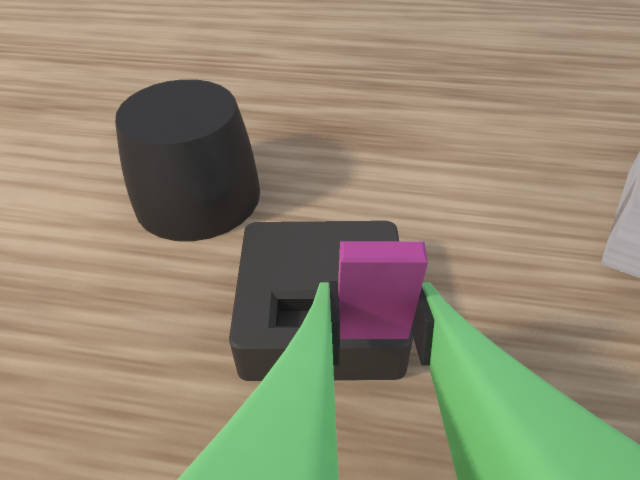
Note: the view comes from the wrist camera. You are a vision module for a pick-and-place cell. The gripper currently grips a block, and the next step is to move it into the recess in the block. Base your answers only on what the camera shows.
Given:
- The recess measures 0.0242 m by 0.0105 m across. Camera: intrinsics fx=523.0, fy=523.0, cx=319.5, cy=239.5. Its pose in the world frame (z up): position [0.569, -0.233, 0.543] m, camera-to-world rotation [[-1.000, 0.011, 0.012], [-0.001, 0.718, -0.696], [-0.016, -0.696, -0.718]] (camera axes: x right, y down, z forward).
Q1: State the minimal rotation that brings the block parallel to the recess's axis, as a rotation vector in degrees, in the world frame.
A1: [4, 1, 0]
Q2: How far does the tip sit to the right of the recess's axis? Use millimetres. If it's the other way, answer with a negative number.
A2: 17.2
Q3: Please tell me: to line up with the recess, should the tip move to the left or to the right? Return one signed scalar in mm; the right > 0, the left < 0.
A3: -17.2
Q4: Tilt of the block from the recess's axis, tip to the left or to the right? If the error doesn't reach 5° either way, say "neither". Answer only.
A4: neither
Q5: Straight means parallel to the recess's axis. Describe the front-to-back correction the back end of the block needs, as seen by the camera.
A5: Leaning away from the camera
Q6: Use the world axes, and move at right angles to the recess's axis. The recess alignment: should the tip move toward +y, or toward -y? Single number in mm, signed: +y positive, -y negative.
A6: -13.8
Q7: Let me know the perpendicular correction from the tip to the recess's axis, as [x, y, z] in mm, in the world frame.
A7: [16.6, -13.8, 0.0]
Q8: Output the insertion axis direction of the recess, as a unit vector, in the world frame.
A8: [0.00, 0.00, -1.00]
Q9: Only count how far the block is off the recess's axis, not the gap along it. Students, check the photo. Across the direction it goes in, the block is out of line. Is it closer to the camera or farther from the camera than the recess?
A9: Closer
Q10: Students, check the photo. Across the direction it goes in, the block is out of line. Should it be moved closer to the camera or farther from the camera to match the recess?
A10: Farther
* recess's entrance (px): (314, 308)
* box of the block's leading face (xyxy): [339, 323, 404, 337]
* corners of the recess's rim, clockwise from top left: (277, 295), (352, 294), (353, 321), (275, 322)
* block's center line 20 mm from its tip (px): (377, 290)
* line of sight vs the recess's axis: 36.7°
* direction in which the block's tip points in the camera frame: [0.00, 0.65, 0.76]
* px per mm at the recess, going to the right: 3.2
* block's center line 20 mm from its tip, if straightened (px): (376, 286)
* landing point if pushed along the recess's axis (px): (370, 345)
